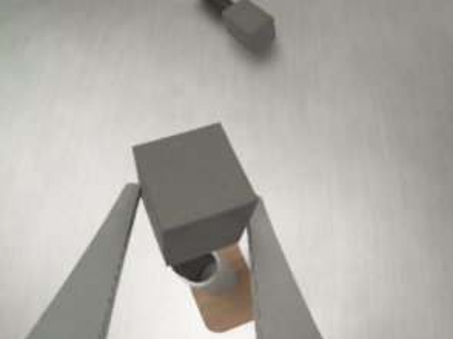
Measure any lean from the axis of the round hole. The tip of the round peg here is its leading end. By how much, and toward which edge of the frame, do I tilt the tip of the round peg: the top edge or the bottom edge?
3° toward the top edge
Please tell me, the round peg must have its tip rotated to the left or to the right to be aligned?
To the right.
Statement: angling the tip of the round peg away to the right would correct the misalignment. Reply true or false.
true
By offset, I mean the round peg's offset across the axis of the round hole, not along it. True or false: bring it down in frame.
False
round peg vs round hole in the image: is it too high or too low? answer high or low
low
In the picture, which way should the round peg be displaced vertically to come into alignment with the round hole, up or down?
Up
